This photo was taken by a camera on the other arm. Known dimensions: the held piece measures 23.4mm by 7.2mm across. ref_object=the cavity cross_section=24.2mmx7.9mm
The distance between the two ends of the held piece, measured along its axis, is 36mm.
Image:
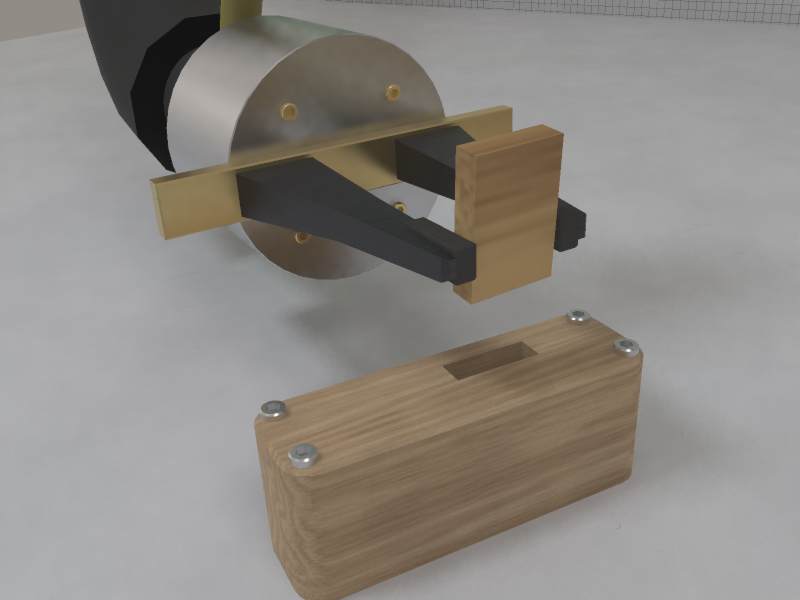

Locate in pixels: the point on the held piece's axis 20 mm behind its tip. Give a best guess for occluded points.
[507, 206]
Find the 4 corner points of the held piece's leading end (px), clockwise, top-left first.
[453, 291], [531, 264], [551, 276], [471, 304]
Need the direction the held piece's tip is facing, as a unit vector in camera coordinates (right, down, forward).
[0.02, 0.85, 0.52]
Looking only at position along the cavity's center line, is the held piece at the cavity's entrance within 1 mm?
no
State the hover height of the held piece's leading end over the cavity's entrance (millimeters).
24.0
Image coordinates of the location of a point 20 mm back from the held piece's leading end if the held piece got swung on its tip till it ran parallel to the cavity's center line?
[503, 203]
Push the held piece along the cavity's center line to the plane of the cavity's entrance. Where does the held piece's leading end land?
[501, 370]
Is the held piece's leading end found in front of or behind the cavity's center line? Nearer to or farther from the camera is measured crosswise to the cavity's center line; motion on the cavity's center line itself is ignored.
in front
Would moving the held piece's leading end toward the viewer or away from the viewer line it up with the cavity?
away
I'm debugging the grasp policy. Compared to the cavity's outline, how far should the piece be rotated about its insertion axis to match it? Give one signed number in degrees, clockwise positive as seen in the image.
5°
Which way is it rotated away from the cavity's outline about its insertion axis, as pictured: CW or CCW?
CCW
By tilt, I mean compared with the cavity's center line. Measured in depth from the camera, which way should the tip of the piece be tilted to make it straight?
Toward the camera
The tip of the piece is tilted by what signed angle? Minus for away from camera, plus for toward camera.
-5°
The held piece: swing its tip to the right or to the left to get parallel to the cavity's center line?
right
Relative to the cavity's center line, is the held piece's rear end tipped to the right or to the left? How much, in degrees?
2° right
